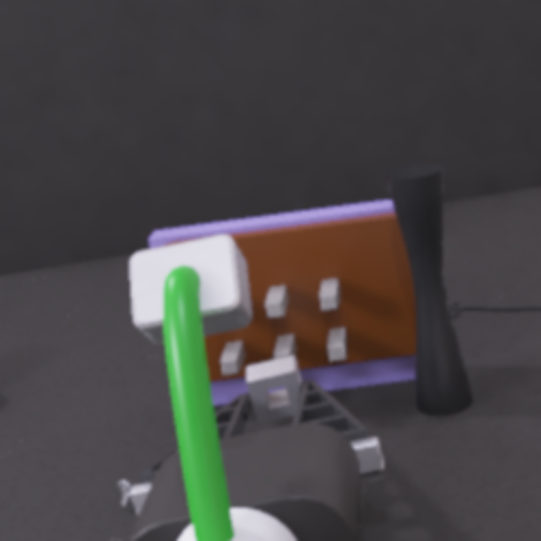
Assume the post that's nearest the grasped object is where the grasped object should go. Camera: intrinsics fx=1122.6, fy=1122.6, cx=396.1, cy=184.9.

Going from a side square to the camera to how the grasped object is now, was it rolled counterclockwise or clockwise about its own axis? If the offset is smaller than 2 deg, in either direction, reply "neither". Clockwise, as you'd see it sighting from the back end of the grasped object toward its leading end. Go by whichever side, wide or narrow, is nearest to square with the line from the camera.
Counterclockwise

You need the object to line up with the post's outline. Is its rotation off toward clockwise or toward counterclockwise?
It's off toward counterclockwise.

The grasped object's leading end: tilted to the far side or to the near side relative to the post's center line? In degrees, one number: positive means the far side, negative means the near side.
-7

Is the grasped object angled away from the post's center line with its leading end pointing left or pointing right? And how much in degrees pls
Left, 8 deg

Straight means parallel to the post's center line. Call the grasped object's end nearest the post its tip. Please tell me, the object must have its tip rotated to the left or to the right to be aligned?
To the right.
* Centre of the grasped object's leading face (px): [276, 381]
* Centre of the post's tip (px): [283, 360]
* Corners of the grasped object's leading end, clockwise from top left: [246, 366], [294, 355], [305, 396], [258, 407]
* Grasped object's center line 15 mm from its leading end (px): [277, 397]
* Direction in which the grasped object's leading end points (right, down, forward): [-0.13, -0.36, 0.92]
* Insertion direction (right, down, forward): [-0.02, -0.23, 0.97]

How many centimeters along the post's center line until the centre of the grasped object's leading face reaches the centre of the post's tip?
Hard to tell from this far: probably 0.00 to 5.90 cm. A closer look would settle it.
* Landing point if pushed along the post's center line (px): [281, 358]
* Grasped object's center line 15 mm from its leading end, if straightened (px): [273, 393]
